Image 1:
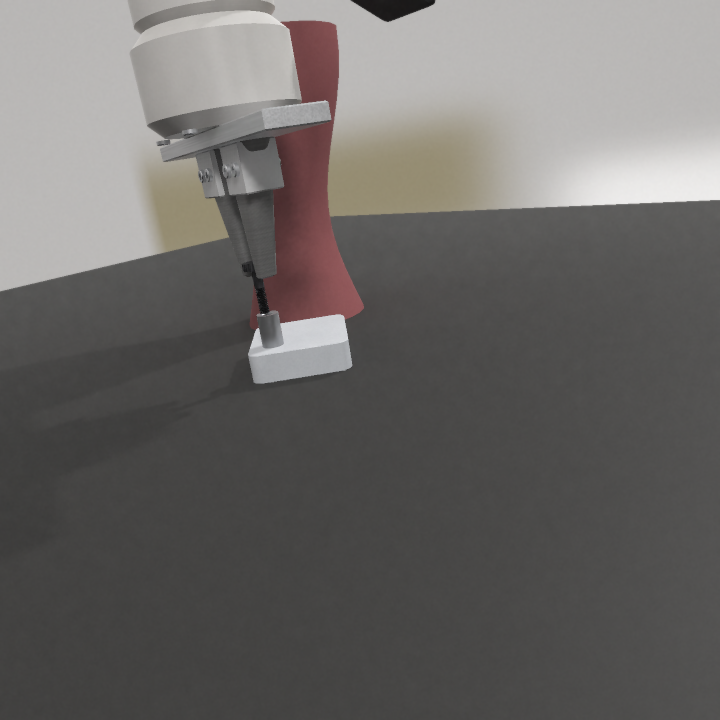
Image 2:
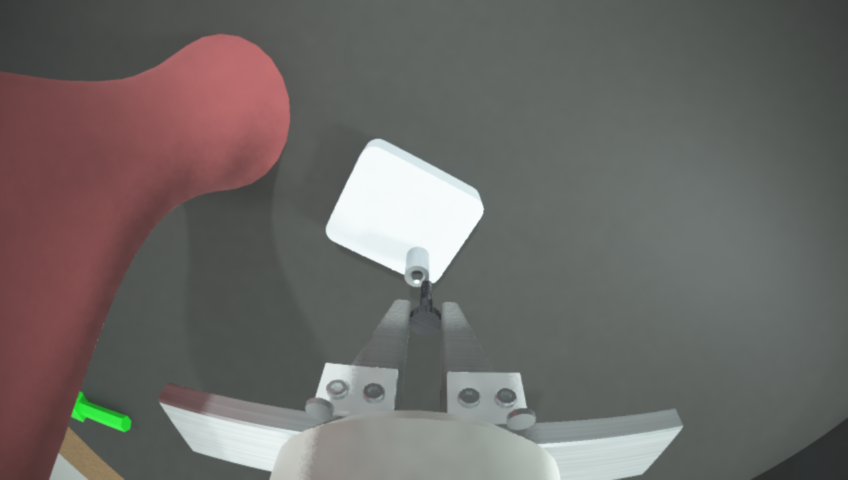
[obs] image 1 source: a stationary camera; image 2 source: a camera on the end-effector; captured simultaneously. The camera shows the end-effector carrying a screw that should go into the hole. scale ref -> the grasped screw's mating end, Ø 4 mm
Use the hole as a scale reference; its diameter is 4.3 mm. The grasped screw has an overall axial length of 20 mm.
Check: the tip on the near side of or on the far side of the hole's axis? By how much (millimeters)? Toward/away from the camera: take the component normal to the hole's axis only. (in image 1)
near side, 4 mm
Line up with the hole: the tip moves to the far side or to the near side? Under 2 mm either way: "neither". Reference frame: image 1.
far side
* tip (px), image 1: (265, 312)
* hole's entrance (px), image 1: (267, 313)
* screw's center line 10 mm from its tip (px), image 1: (259, 287)
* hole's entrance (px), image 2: (417, 276)
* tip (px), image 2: (427, 284)
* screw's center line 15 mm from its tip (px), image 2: (425, 312)
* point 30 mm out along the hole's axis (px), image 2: (413, 337)
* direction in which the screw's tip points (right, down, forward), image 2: [0.04, -0.48, 0.88]
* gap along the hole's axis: 1 mm
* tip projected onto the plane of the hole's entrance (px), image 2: (427, 282)
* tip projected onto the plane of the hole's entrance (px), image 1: (265, 316)
